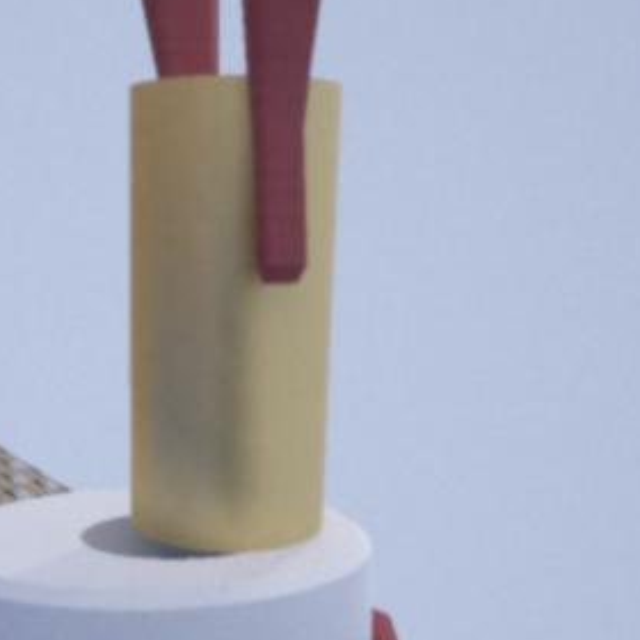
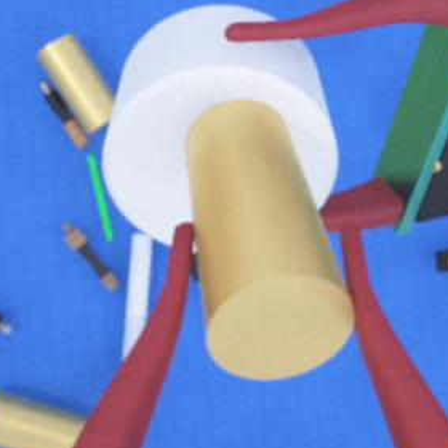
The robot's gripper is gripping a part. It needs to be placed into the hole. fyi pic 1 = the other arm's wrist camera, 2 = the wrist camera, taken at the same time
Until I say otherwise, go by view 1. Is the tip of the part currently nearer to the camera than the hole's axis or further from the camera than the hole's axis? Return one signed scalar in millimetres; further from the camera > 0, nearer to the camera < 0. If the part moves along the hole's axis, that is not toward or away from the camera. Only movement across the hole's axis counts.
2.0
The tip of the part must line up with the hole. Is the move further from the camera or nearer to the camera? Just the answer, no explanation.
Nearer
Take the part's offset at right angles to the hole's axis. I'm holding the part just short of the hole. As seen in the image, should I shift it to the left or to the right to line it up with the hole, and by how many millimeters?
To the left, 7.1 mm
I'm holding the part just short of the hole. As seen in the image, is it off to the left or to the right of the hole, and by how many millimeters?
To the right, 7.1 mm
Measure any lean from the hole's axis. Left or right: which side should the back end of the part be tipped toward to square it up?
Left
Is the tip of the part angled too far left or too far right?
Too far left
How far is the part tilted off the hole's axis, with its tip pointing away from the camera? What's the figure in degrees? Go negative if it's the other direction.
6
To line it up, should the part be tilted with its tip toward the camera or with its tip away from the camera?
Tilt it 6° with its tip toward the camera.
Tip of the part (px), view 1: [225, 517]
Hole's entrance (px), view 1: [178, 532]
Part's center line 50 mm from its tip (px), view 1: [232, 175]
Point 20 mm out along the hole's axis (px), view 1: [175, 399]
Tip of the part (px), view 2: [237, 144]
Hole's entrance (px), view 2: [238, 162]
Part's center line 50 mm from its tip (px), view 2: [270, 284]
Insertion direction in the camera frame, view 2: [-0.05, -0.49, 0.87]
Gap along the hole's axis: 1.8 mm
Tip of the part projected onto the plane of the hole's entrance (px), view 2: [237, 140]
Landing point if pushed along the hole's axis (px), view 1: [226, 529]
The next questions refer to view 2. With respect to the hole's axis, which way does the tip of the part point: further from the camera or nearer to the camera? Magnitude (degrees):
0°
